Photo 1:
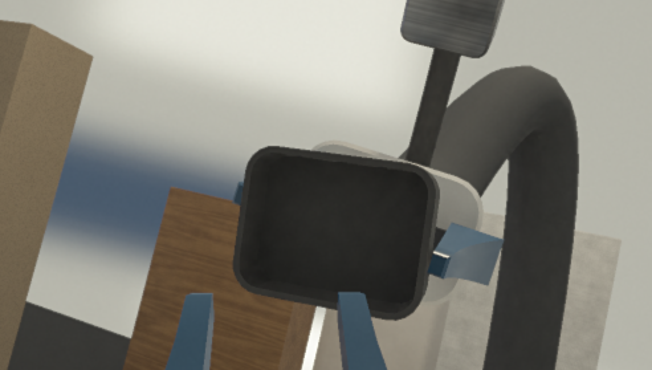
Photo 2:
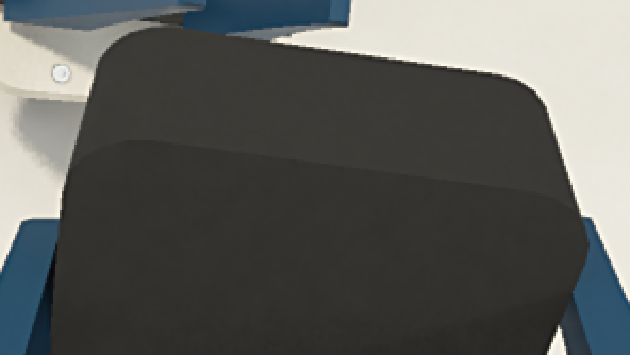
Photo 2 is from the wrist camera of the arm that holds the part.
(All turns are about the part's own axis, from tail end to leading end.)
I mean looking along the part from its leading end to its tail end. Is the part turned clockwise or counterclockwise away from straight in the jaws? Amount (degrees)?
Counterclockwise, 10°
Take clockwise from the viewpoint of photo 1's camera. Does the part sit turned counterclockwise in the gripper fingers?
Yes
